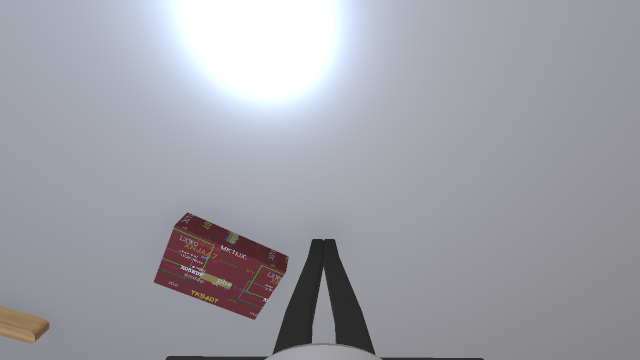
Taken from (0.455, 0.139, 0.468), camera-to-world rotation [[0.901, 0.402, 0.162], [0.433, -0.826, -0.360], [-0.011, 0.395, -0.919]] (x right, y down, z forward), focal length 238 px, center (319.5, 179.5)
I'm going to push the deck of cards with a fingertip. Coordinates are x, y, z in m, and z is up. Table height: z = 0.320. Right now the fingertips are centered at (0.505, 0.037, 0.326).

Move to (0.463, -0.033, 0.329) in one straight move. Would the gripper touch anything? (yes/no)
yes

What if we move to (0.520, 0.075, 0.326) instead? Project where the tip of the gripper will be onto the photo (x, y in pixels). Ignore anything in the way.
(366, 213)

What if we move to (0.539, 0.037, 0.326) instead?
(363, 261)

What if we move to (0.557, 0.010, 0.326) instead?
(365, 292)

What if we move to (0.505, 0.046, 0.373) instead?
(330, 290)
